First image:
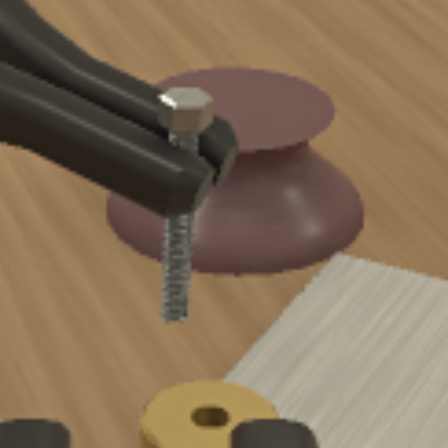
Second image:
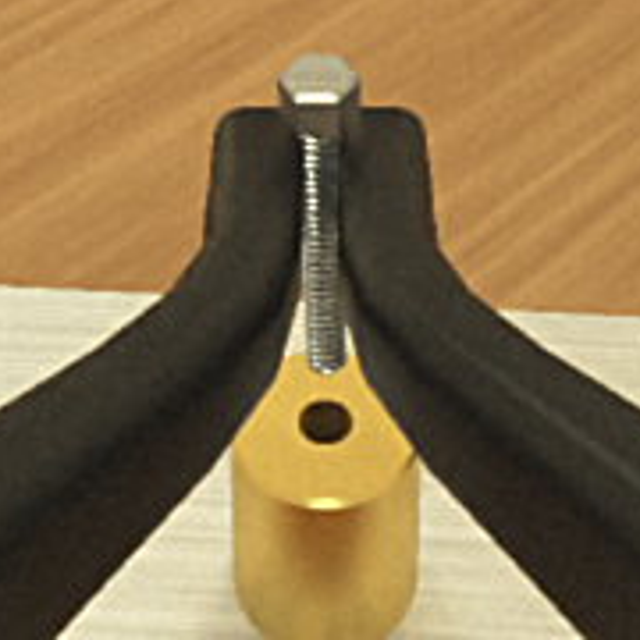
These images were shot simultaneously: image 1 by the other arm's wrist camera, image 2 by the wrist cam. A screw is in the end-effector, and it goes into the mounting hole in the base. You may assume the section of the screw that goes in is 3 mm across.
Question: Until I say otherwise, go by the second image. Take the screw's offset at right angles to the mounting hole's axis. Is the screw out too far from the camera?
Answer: No
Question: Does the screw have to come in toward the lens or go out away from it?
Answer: out
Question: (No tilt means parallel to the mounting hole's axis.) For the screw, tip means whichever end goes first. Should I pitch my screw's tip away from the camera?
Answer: Yes.
